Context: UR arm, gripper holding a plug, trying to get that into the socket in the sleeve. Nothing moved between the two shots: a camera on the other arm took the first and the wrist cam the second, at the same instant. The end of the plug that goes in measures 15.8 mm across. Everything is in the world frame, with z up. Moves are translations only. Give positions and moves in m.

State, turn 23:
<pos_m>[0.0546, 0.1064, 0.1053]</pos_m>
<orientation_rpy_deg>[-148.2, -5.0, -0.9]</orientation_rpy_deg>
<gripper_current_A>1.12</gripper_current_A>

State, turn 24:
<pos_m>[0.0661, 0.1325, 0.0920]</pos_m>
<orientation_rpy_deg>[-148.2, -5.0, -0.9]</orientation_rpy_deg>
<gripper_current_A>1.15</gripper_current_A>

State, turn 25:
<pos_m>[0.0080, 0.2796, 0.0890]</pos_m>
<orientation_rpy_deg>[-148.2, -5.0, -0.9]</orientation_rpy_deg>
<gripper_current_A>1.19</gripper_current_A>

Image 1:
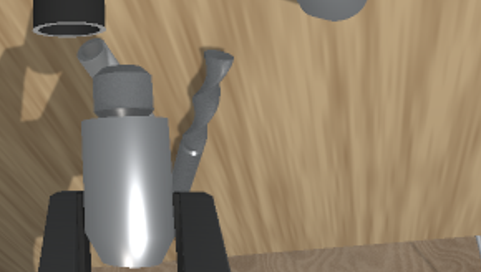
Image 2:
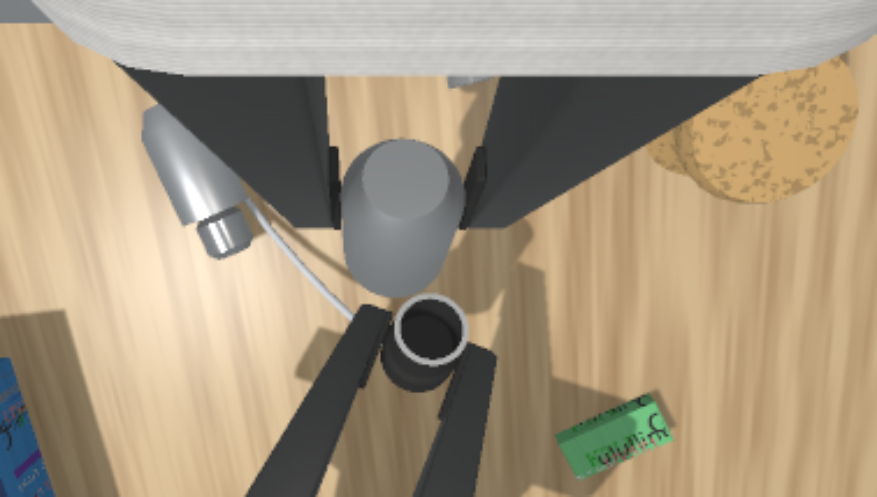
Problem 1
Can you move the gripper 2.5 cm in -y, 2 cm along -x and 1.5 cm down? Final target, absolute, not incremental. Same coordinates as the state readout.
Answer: [-0.0120, 0.2546, 0.0740]
